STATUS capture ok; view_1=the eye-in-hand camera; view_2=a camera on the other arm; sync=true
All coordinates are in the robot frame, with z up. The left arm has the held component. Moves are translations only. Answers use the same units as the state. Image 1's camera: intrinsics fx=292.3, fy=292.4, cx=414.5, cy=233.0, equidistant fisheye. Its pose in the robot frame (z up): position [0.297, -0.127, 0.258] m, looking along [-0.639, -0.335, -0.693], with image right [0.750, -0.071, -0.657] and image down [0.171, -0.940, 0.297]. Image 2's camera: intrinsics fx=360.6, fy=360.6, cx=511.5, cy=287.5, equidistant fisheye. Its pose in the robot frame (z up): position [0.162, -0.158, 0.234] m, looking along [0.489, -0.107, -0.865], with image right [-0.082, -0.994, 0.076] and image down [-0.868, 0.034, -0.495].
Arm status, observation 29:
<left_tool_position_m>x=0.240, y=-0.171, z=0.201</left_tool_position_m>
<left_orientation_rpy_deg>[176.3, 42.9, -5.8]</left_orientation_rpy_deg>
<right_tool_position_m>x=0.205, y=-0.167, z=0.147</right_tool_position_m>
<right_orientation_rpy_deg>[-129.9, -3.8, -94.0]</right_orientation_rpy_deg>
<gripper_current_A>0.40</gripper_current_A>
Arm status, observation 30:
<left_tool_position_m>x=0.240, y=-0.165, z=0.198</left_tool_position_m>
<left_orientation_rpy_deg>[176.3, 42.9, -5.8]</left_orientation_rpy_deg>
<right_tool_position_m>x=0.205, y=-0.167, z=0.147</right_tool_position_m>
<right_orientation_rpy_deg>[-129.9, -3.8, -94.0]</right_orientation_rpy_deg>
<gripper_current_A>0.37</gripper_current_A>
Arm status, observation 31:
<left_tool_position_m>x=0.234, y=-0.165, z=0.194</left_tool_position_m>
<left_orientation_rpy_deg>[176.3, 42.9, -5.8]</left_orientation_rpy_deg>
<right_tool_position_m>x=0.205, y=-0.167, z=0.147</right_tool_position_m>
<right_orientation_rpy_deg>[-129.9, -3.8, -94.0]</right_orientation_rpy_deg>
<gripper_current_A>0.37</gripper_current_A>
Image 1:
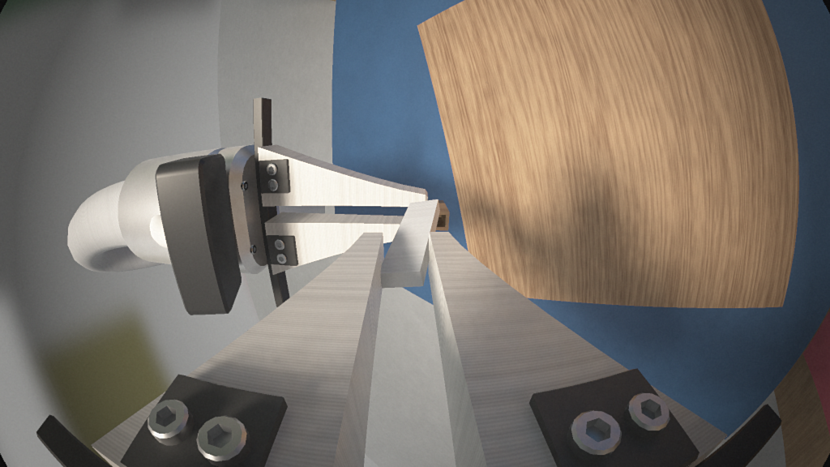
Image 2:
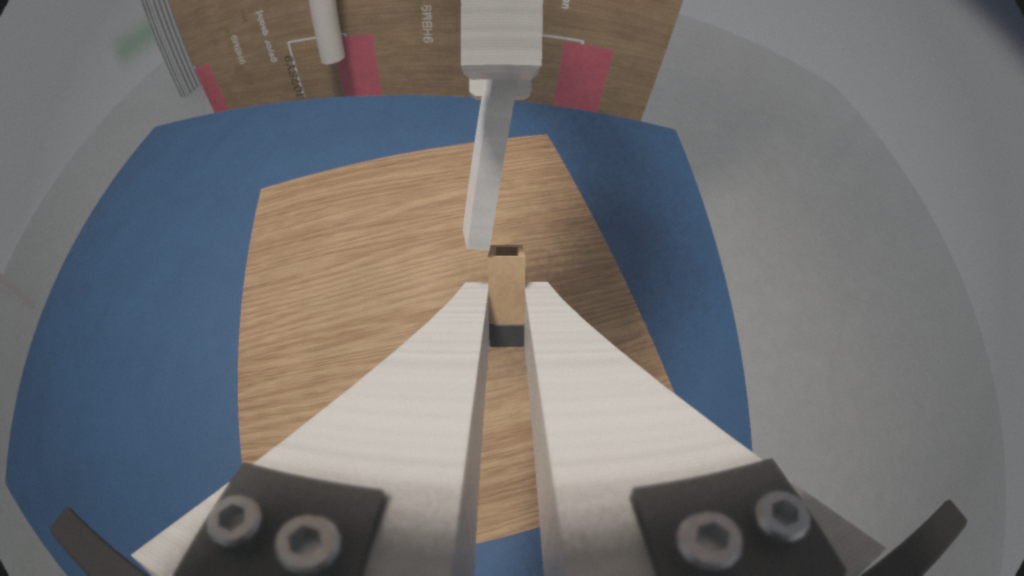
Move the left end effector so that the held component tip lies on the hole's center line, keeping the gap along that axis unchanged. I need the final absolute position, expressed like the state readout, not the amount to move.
x=0.236, y=-0.173, z=0.192

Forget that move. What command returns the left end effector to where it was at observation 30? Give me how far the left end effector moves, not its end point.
x=0.006, y=0.000, z=0.004
